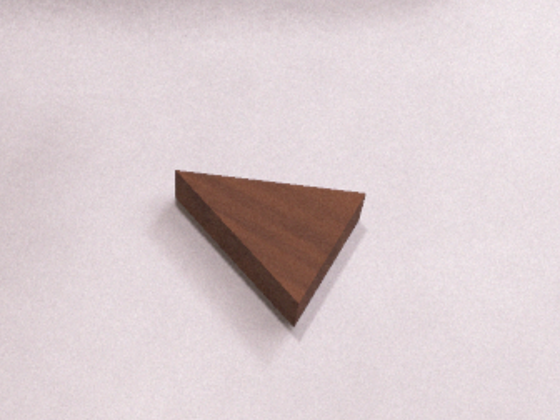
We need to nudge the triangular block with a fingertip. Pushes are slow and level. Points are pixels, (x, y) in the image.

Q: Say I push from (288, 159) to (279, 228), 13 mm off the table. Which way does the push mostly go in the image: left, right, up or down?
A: down

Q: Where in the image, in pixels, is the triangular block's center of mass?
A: (277, 234)

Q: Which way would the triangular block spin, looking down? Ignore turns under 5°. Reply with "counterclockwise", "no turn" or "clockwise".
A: no turn
